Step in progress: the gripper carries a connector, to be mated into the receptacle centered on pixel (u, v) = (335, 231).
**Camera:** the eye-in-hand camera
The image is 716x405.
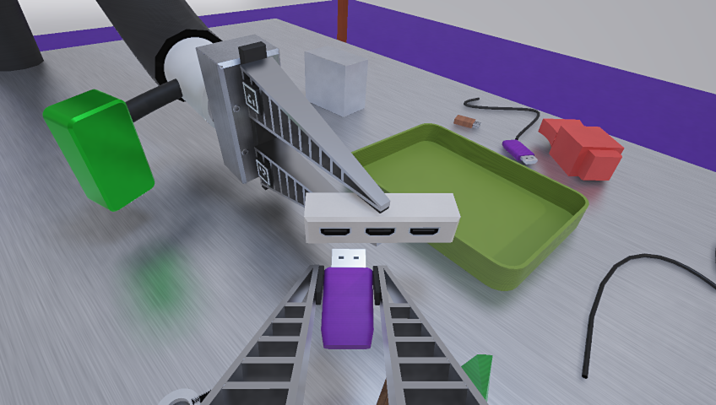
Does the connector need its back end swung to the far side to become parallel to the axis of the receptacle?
No

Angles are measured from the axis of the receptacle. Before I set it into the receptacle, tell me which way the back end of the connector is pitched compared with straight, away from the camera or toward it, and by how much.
Away from the camera by 11.8°

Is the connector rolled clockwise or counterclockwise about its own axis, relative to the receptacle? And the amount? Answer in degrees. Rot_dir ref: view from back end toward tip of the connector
Counterclockwise, 1.2°

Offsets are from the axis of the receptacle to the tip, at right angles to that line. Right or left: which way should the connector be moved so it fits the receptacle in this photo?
left

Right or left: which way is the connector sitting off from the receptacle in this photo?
right

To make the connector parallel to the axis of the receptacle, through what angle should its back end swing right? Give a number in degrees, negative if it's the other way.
2.3

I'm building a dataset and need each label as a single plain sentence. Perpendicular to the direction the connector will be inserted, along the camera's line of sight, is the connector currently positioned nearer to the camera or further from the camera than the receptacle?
It is positioned nearer to the camera.

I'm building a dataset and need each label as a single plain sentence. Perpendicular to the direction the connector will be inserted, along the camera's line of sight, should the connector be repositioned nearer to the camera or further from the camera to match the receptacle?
It should be repositioned further from the camera.

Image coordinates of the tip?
[348, 251]

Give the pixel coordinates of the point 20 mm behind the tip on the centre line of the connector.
[348, 296]

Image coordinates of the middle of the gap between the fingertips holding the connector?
[348, 271]

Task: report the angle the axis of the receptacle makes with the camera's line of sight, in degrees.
48.4°

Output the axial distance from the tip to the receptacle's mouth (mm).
24.6 mm

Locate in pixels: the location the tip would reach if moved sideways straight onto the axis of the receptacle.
[335, 272]

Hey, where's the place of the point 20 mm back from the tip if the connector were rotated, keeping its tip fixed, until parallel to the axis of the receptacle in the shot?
[350, 291]

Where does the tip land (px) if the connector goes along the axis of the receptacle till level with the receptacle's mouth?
[347, 210]

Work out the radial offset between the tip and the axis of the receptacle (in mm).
16.4 mm
